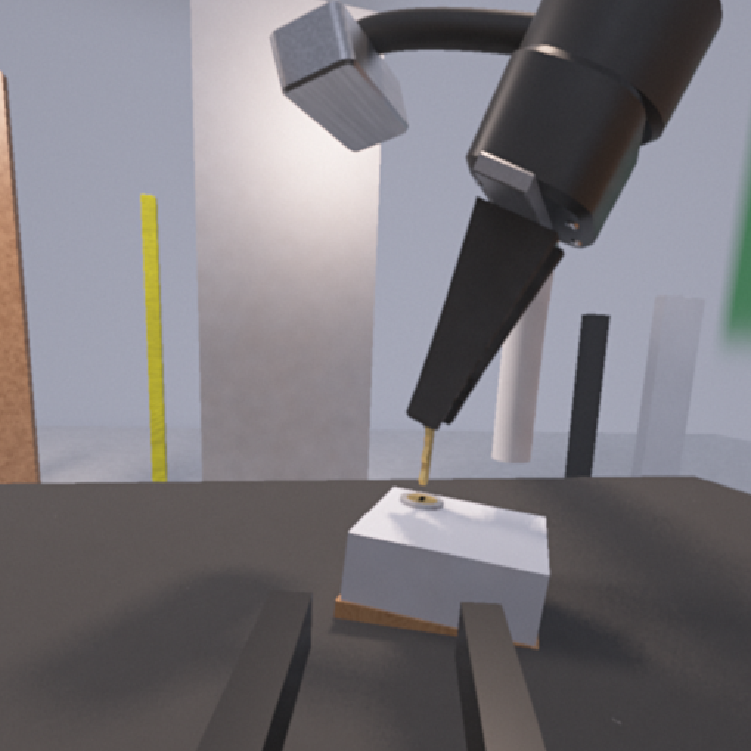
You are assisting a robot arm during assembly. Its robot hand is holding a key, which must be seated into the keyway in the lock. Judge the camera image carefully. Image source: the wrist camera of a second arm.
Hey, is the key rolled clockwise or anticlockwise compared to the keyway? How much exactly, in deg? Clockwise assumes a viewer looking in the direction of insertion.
Can't tell exactly from this view: somewhere between 14° clockwise and 22° anticlockwise. I'd look again from closer, or from another side.
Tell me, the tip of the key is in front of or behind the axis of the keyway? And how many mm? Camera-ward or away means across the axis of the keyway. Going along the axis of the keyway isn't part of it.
Unclear from this view: somewhere between 6 mm in front and 4 mm behind. A closer look or another angle would help.
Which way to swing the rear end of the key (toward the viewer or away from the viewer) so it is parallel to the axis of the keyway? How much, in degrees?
Toward, 8°
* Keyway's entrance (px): (422, 498)
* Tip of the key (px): (422, 484)
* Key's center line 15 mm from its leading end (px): (426, 452)
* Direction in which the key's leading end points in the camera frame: [-0.12, 0.99, 0.07]
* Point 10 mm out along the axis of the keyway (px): (425, 478)
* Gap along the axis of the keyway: 8 mm
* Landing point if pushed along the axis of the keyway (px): (420, 501)
